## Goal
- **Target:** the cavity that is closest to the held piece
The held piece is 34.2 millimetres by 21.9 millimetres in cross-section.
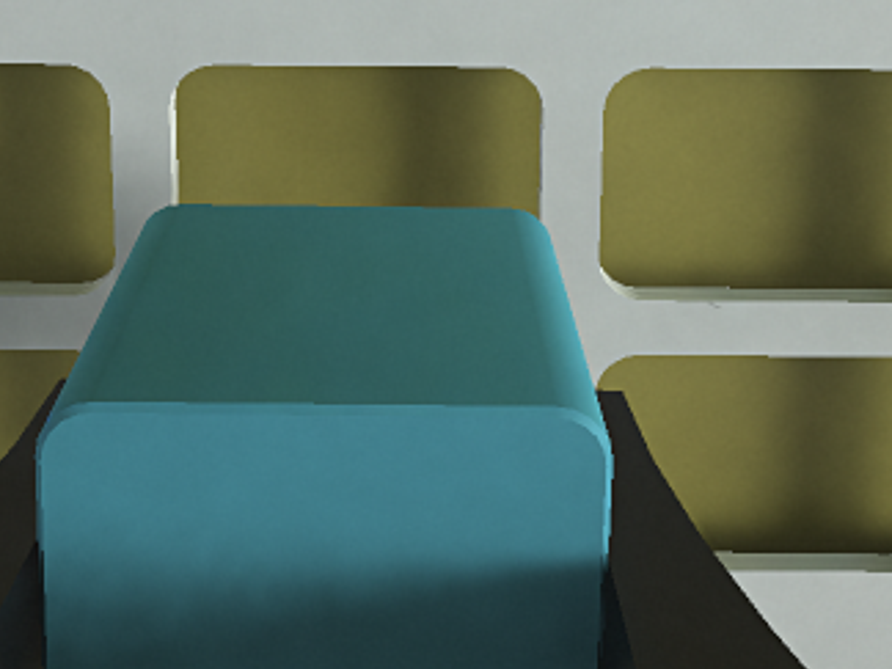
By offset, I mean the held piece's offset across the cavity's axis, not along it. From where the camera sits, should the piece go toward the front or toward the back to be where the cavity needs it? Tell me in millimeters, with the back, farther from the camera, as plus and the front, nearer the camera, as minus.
-6 mm
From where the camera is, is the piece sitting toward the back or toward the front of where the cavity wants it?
back
